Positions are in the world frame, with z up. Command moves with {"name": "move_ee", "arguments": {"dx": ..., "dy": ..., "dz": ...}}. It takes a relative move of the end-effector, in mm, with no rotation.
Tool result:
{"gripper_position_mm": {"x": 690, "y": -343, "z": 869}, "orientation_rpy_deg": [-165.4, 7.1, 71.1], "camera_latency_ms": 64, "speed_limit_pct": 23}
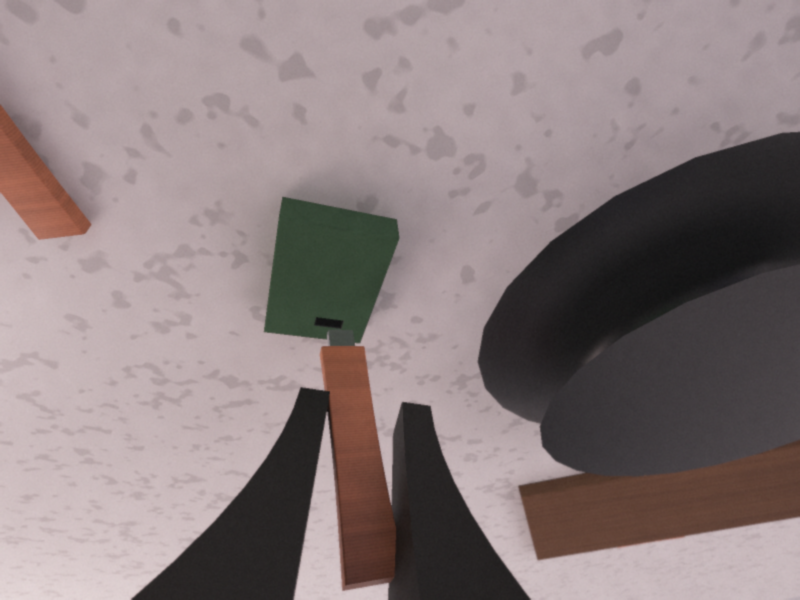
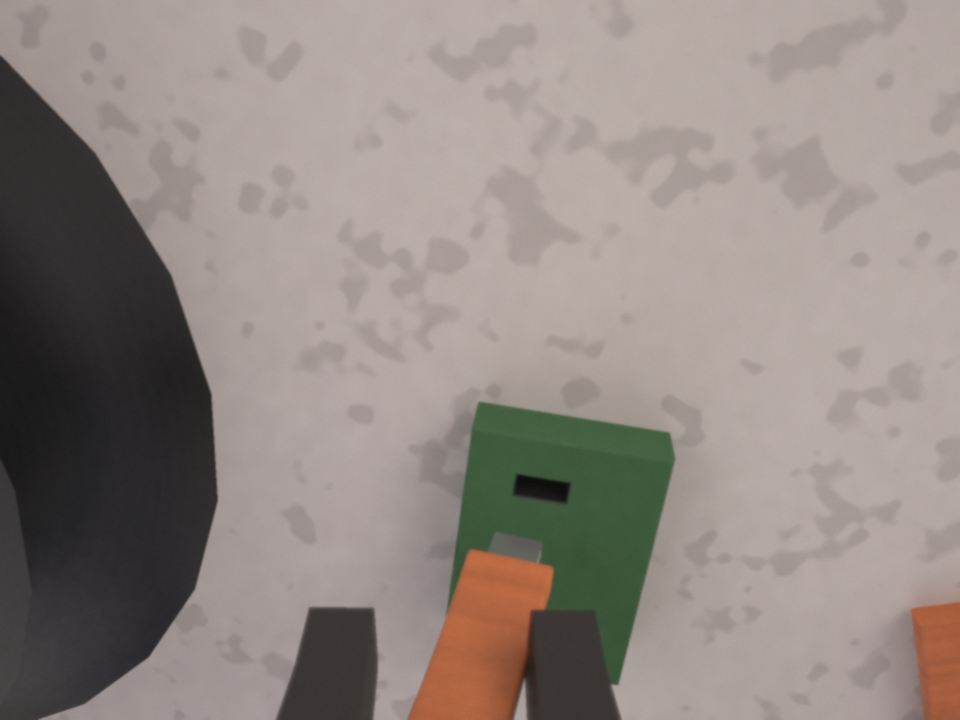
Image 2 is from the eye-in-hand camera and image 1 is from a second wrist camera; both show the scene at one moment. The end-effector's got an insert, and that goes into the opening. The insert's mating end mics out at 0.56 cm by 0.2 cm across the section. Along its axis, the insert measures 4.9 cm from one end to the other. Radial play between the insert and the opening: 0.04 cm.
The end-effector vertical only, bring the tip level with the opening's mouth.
{"name": "move_ee", "arguments": {"dx": 0, "dy": 0, "dz": -6}}
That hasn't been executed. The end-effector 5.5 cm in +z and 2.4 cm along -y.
{"name": "move_ee", "arguments": {"dx": 0, "dy": -24, "dz": 55}}
